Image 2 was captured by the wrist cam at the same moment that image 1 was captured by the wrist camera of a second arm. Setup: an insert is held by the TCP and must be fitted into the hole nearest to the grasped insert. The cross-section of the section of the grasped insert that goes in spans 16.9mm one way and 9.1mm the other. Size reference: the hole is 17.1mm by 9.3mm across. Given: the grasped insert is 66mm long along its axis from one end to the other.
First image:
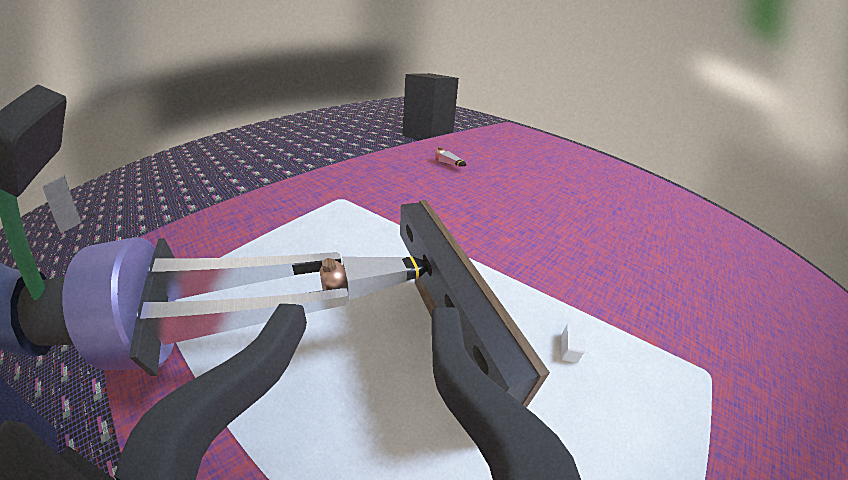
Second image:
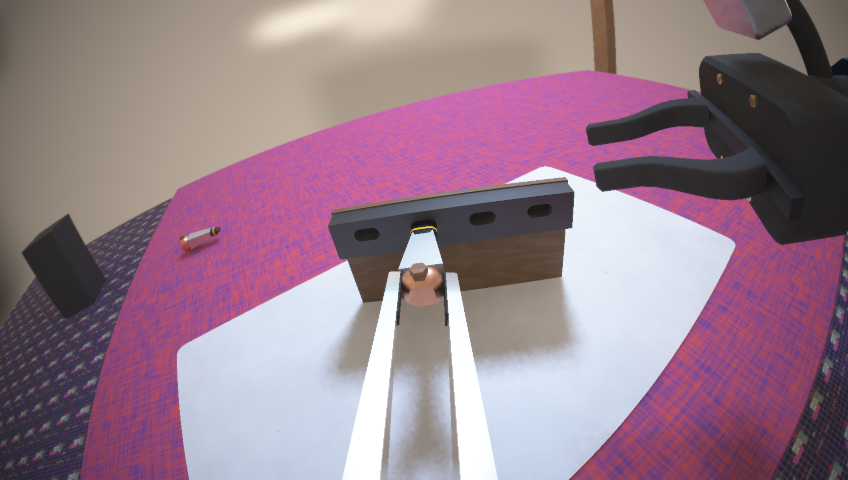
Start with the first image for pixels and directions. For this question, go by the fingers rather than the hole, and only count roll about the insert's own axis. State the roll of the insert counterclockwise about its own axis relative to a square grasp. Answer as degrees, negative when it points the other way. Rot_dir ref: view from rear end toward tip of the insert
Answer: 10
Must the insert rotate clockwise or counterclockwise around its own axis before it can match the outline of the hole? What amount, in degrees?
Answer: 0 deg
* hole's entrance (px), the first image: (427, 265)
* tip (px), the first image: (425, 265)
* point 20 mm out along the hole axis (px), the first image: (396, 270)
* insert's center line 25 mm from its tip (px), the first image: (387, 271)
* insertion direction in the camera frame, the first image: [0.94, -0.13, 0.31]
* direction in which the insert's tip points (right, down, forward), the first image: [0.94, -0.13, 0.31]
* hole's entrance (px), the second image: (423, 226)
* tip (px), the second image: (423, 227)
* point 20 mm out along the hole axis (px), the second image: (423, 244)
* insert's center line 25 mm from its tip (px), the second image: (423, 249)
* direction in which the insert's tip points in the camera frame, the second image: [0.00, -0.56, 0.83]
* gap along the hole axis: 0.09 cm
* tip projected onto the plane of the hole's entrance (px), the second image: (423, 226)
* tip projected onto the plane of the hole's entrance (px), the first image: (427, 265)
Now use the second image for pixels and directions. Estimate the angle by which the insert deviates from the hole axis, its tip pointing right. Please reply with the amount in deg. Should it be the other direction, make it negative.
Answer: 0
